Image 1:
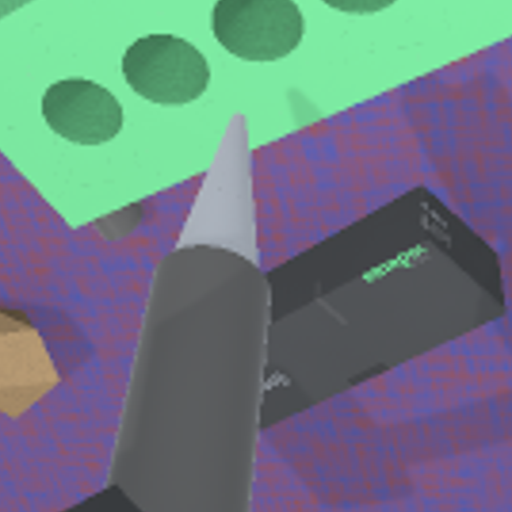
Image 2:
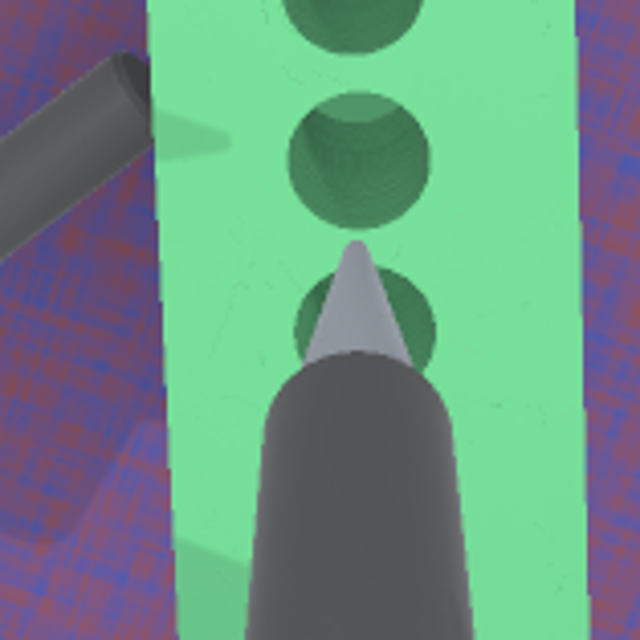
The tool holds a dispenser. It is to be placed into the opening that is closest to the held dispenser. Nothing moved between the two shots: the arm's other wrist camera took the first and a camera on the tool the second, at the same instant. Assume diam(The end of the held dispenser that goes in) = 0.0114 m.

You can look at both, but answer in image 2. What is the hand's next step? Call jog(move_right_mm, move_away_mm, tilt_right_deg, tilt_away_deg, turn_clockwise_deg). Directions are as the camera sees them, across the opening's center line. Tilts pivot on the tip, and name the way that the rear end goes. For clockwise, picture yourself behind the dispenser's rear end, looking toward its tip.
jog(0.5, 0.9, 0, 0, 0)
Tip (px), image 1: [238, 119]
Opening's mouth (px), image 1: [257, 24]
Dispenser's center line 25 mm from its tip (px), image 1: [217, 252]
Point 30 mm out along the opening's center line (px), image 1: [236, 148]
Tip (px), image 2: [356, 252]
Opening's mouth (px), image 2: [358, 161]
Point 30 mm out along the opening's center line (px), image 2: [363, 299]
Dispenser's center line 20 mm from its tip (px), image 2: [357, 366]
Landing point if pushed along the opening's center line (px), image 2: [353, 152]
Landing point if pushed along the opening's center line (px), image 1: [254, 28]
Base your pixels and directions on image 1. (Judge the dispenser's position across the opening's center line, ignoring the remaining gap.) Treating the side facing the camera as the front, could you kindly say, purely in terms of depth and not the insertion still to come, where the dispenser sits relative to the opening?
Behind it
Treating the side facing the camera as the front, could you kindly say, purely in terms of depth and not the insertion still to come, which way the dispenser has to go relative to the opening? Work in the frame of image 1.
Toward the front
